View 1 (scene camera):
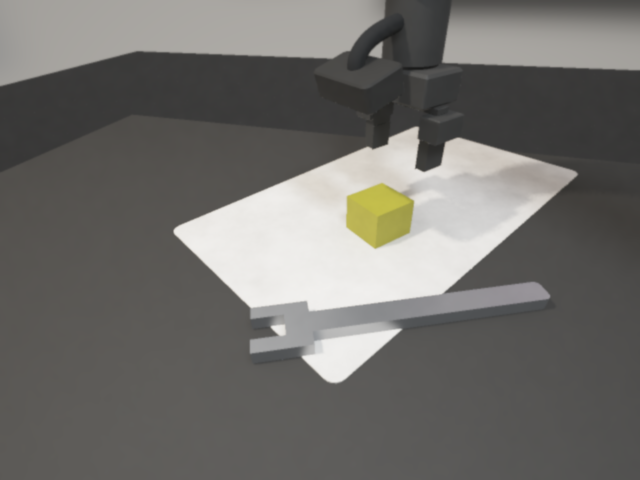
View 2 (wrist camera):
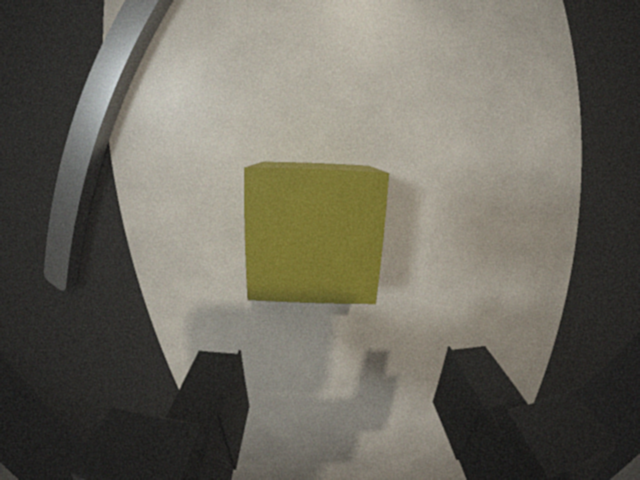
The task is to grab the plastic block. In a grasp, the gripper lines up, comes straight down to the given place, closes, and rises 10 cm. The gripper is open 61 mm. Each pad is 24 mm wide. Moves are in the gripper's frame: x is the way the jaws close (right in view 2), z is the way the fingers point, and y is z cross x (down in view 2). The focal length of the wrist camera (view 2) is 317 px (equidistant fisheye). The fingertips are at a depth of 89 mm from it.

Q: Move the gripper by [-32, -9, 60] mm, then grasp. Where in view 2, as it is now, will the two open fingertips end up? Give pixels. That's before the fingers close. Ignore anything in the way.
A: [202, 274] and [331, 276]

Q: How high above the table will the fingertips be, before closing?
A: 14 mm

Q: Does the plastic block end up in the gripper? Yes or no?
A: No

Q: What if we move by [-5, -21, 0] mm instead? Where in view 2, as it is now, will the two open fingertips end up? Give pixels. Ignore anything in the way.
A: [221, 322] and [439, 322]

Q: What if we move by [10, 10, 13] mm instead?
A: [282, 376] and [447, 370]

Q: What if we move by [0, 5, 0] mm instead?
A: [247, 391] and [436, 386]

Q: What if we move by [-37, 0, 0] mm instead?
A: [140, 367] and [324, 382]
